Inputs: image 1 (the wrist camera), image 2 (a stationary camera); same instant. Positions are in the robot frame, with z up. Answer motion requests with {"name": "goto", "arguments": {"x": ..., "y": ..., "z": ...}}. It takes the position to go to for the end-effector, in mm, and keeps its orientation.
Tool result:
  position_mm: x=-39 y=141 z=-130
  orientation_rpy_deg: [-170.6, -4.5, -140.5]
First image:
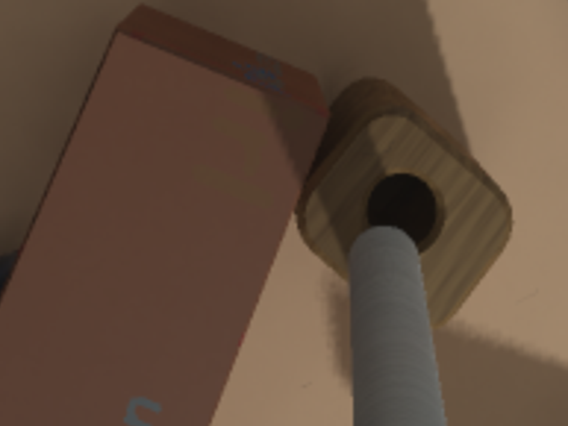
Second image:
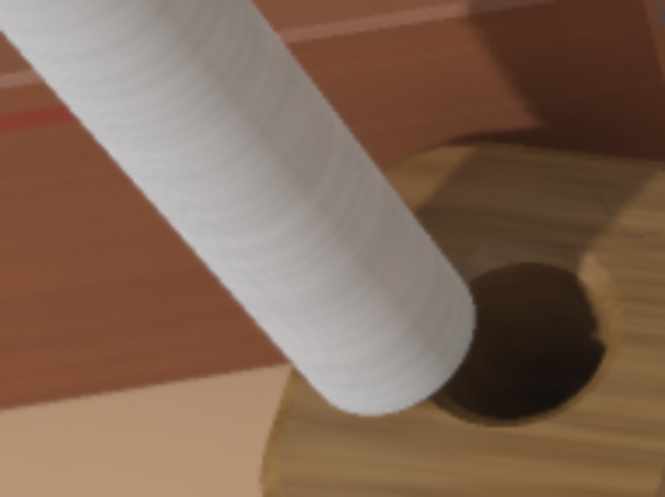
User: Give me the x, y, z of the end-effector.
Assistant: x=-39 y=141 z=-130
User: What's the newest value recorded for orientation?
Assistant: [-170.6, -4.5, -140.5]
